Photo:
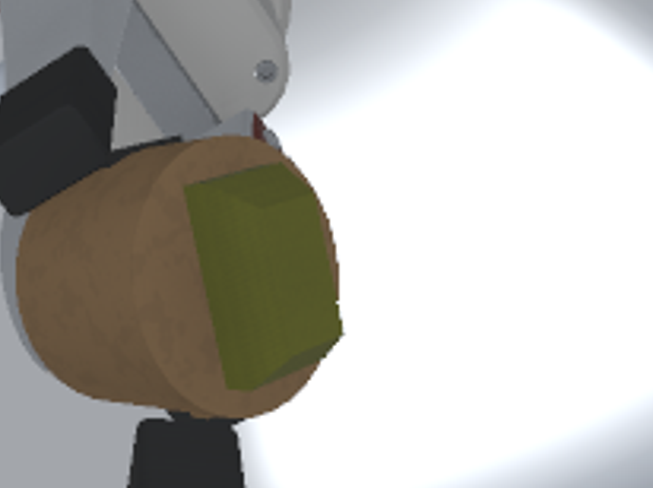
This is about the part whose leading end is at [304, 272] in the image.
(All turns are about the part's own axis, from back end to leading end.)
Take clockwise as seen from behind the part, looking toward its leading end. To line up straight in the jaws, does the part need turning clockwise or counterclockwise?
Clockwise

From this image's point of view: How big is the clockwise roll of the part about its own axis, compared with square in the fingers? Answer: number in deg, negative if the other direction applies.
29

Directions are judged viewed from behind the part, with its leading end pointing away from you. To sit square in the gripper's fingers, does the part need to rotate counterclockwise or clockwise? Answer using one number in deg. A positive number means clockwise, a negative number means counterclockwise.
29
